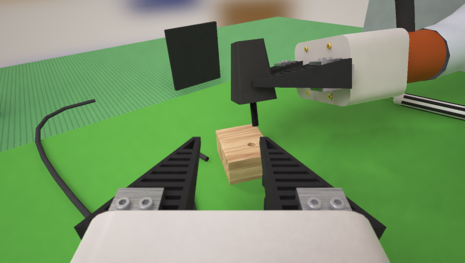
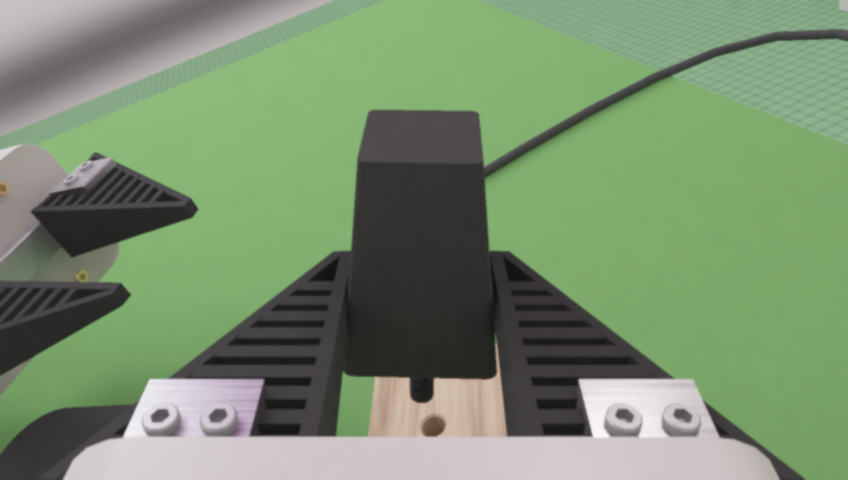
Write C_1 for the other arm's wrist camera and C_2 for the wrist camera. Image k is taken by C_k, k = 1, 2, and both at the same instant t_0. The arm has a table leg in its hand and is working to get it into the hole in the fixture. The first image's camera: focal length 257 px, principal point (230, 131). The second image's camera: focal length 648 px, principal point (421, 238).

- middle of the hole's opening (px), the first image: (251, 144)
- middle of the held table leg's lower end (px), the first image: (255, 125)
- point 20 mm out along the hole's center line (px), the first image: (251, 124)
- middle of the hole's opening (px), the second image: (432, 425)
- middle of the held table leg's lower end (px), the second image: (421, 394)
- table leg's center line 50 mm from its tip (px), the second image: (421, 222)
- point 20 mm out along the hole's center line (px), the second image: (409, 374)
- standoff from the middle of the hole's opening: 17 mm
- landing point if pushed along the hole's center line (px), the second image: (441, 437)
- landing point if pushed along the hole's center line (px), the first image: (255, 141)
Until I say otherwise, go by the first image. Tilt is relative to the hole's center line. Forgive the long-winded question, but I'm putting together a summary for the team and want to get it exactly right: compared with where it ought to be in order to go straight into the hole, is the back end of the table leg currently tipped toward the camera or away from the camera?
Away
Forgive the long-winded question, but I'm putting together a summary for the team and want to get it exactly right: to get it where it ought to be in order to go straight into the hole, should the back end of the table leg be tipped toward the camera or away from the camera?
Toward
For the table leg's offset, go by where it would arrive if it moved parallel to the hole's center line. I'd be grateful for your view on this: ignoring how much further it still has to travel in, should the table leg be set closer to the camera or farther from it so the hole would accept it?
closer
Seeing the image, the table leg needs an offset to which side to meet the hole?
The left
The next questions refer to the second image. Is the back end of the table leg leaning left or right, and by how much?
Right, 16°
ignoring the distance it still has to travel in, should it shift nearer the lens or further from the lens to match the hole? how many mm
further from the lens, 5 mm
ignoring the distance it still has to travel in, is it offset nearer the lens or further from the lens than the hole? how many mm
nearer the lens, 5 mm
